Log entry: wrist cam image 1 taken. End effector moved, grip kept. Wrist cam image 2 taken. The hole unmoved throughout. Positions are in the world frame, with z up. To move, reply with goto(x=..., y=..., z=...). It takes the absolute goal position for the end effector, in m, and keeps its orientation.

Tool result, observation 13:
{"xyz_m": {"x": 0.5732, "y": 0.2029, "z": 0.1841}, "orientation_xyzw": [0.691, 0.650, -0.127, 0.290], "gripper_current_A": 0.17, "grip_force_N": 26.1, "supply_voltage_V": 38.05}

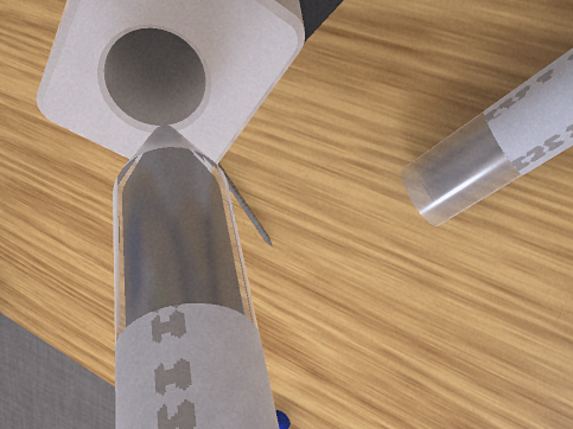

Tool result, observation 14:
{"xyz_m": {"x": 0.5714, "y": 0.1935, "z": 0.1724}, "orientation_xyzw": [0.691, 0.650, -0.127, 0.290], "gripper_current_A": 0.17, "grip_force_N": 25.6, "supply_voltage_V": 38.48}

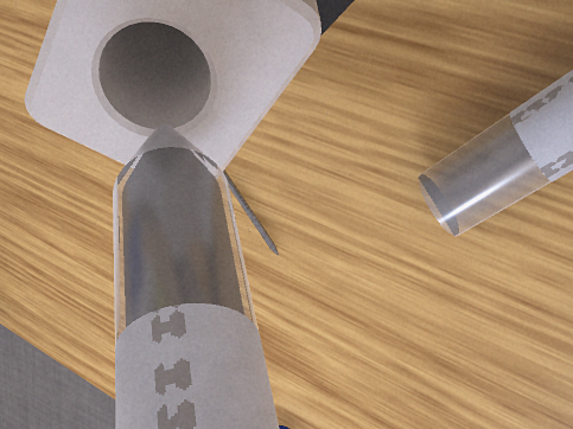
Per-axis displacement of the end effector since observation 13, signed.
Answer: {"x": -0.0018, "y": -0.0094, "z": -0.0117}

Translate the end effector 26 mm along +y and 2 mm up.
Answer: goto(x=0.5714, y=0.2195, z=0.1744)

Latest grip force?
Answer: 25.6 N
